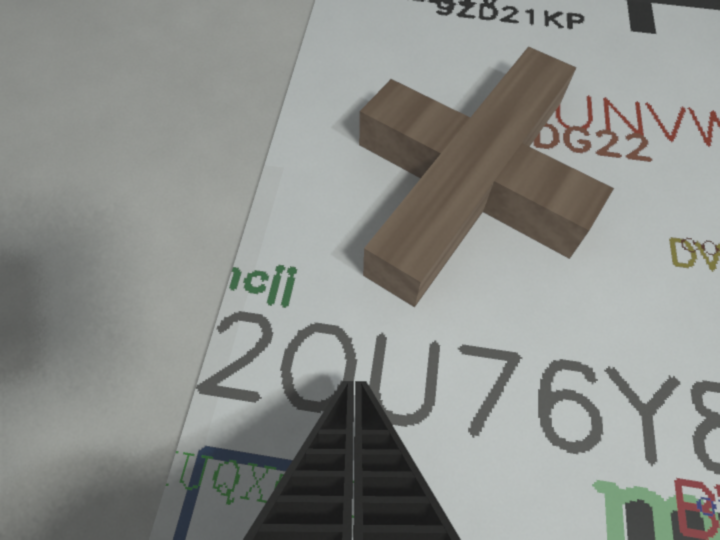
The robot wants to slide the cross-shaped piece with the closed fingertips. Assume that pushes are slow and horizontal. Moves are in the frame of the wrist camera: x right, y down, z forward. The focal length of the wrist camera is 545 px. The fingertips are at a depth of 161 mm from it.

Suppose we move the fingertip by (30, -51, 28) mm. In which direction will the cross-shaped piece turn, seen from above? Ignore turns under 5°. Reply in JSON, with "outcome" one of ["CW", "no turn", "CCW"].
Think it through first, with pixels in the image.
The push goes from (354, 403) to (441, 238).
In the image, it goes mostly up.
The center of mass is at (476, 165). Projected to the push's height, it's at (478, 158).
The push's line passes through the center of mass.
Pushing up, through the center of mass, slides it with almost no turn.
Answer: {"outcome": "no turn"}

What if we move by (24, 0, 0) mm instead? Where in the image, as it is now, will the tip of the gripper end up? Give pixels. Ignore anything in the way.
(434, 403)

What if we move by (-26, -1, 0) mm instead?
(265, 401)

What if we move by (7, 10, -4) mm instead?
(379, 442)

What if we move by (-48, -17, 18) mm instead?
(209, 339)
